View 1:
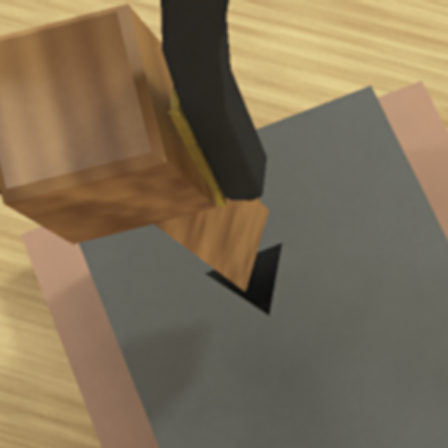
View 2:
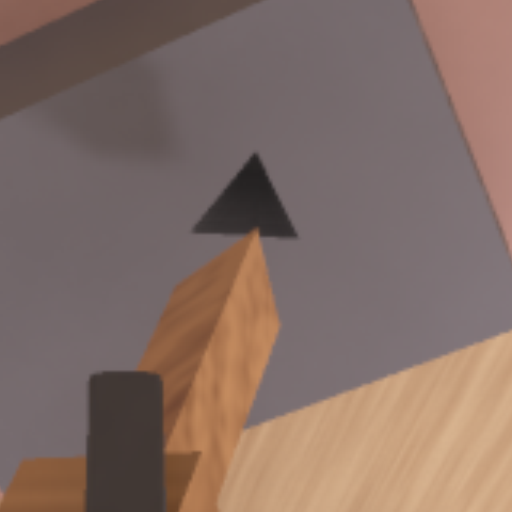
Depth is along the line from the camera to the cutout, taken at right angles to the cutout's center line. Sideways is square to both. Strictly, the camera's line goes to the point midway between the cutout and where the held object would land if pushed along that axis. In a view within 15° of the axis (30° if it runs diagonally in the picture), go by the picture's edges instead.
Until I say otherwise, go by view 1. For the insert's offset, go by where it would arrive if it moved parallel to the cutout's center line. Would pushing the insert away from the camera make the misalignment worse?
No

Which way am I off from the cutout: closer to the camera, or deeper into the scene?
Closer to the camera.

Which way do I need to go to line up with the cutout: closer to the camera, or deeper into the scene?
Deeper into the scene.

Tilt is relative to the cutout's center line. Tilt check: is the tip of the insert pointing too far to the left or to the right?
right

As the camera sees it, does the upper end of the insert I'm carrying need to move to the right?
Yes

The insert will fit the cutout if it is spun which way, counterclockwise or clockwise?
counterclockwise

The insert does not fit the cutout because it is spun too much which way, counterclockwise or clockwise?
clockwise

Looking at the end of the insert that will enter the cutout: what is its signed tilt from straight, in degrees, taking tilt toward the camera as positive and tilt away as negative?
-13°
